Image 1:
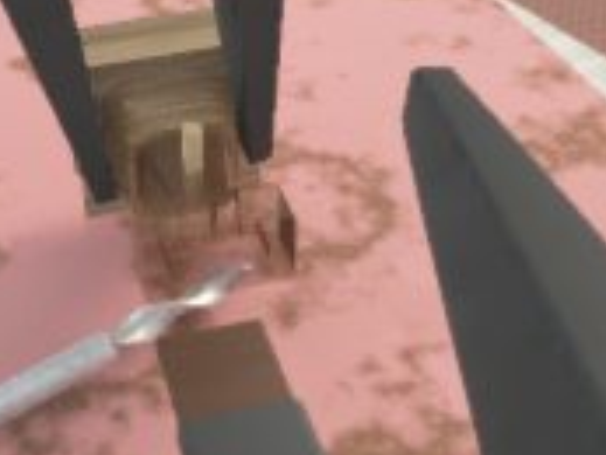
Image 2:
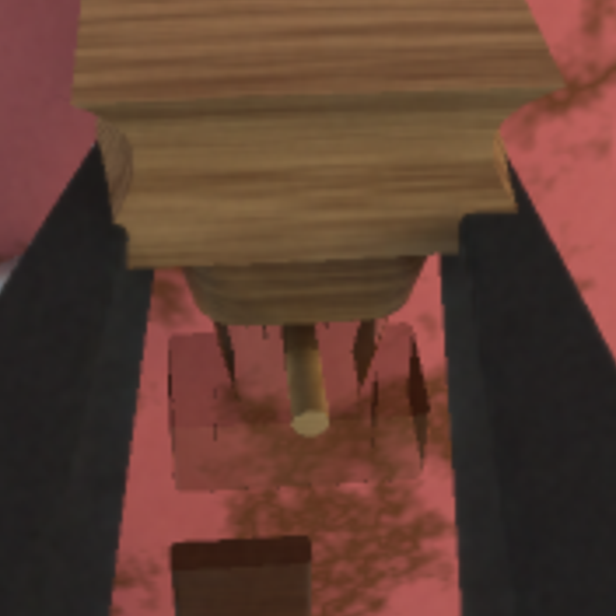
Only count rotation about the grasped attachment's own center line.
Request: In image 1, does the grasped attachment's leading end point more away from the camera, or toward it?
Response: toward
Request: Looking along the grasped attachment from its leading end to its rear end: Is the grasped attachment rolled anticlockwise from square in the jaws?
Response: no
